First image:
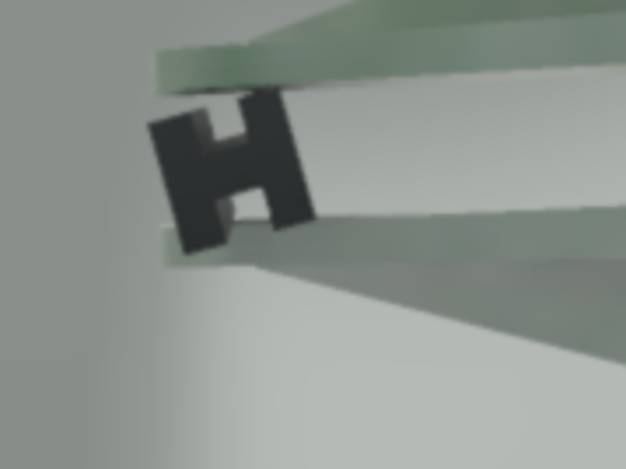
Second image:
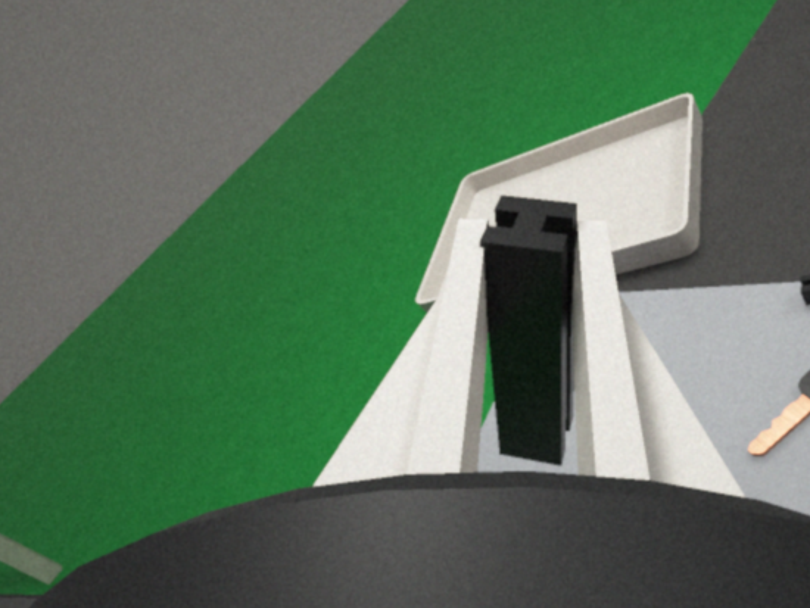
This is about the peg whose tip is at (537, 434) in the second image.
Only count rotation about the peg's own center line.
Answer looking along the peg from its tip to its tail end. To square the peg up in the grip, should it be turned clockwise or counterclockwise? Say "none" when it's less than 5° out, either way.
clockwise
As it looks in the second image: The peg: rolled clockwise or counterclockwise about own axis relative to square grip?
clockwise
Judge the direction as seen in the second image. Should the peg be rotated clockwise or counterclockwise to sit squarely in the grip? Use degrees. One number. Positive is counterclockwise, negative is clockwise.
13
